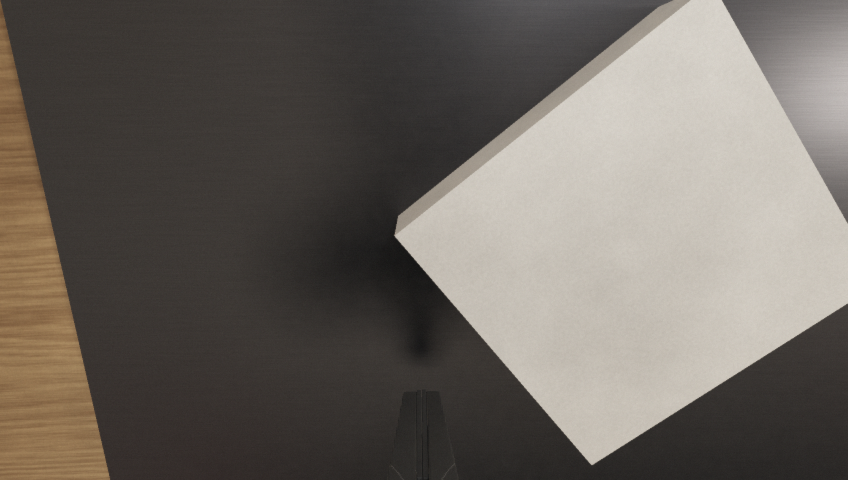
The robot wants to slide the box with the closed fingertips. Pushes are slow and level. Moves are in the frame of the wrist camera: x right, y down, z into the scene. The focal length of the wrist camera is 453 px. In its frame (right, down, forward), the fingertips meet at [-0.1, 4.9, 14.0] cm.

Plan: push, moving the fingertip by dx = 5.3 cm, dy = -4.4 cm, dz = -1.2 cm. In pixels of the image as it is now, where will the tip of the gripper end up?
[609, 259]

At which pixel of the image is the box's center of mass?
[623, 247]

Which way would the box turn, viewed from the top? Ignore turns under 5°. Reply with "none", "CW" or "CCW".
none
